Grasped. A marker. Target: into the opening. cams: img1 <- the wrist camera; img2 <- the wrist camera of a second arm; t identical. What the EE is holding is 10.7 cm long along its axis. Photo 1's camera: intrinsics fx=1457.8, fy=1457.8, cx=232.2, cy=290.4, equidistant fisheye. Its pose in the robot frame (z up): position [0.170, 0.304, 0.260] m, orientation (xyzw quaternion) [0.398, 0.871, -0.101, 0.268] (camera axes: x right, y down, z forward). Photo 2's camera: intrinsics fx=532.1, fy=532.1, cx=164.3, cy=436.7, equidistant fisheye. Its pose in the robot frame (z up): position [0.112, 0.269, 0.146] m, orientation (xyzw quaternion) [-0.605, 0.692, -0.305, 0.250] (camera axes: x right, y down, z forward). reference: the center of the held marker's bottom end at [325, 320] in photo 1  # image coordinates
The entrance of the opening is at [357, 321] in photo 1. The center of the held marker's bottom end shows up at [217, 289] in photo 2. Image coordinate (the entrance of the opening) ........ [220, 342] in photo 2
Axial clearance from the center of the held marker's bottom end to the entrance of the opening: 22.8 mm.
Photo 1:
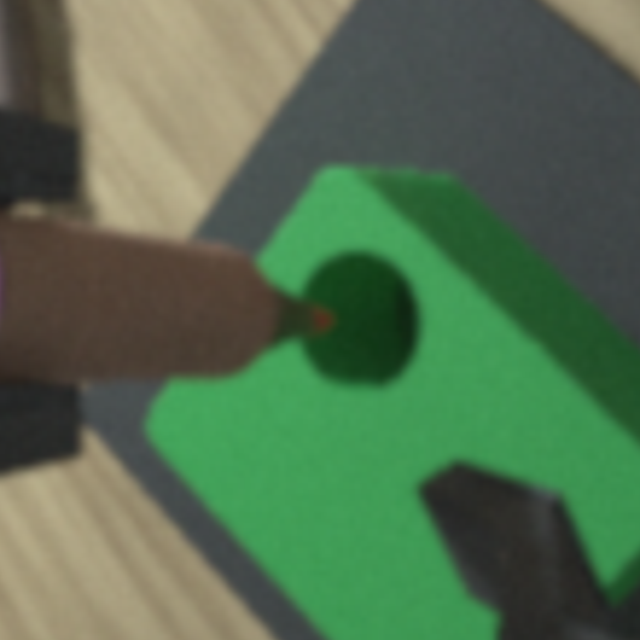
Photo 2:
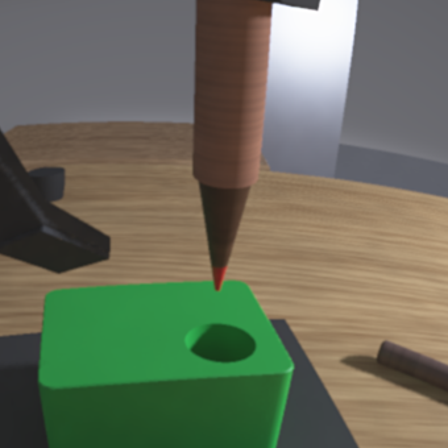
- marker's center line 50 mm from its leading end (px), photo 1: [168, 309]
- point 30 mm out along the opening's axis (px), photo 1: [259, 332]
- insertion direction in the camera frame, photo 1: [0.55, -0.04, 0.84]
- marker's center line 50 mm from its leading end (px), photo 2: [227, 130]
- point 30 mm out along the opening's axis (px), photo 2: [228, 259]
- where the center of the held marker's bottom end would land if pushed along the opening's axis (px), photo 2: [211, 352]
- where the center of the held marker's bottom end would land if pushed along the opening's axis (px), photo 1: [395, 313]

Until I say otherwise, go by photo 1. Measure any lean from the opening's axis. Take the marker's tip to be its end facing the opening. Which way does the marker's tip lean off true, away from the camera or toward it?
Away

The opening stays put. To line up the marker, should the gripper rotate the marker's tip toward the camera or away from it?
Rotate the tip 9° toward the camera.

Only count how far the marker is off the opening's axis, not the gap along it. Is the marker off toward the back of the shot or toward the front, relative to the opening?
Toward the front
